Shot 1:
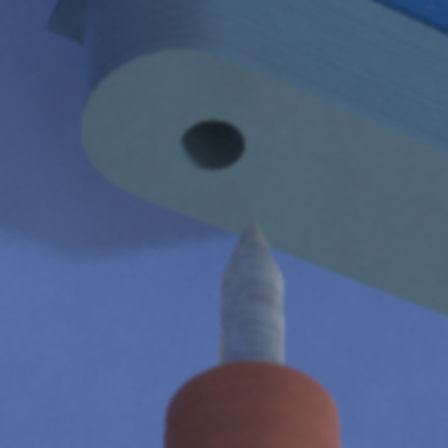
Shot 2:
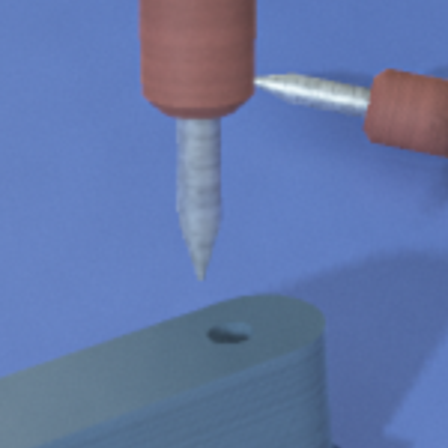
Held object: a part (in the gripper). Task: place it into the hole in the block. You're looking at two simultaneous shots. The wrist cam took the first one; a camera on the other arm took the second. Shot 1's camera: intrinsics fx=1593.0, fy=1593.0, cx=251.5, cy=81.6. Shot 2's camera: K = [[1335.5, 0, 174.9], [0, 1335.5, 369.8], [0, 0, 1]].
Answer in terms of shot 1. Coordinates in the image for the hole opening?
(212, 145)

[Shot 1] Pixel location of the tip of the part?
(252, 223)

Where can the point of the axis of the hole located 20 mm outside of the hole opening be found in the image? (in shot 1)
(221, 301)

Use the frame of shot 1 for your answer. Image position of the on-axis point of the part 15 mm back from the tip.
(252, 340)

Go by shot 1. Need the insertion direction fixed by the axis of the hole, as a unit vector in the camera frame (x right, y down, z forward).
[-0.06, -0.61, 0.79]

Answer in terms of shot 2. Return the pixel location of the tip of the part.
(201, 279)

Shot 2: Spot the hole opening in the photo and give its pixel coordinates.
(230, 332)

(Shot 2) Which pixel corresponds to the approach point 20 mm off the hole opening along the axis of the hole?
(217, 188)

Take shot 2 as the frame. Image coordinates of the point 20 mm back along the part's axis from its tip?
(198, 124)

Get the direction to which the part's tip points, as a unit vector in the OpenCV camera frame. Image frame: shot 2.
[0.02, 0.88, 0.47]

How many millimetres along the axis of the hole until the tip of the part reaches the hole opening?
8.8 mm

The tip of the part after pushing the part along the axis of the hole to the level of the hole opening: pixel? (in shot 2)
(207, 341)

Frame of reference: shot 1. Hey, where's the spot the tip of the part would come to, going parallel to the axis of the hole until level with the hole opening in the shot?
(246, 158)

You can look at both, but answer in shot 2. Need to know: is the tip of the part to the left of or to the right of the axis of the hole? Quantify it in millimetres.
3.1 mm left

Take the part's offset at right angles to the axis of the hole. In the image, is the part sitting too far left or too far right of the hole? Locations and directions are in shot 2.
Left

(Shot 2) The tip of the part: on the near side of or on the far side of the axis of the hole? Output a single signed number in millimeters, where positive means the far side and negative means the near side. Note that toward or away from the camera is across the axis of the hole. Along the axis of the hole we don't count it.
-1.8

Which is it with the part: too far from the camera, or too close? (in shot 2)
Too close to the camera, 1.8 mm.

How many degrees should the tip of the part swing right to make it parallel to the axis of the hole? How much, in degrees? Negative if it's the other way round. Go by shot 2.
5

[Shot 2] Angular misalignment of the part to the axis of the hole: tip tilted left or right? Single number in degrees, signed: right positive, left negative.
-5

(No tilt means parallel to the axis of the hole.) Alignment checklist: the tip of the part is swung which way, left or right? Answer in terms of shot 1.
right

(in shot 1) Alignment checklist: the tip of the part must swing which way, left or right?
left

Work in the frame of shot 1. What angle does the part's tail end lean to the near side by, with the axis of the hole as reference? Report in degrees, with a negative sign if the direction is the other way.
4

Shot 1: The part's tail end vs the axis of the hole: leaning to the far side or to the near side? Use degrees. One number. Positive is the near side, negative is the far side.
4

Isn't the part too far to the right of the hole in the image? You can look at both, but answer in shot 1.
Yes

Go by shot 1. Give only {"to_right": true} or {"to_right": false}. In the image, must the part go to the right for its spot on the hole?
{"to_right": false}
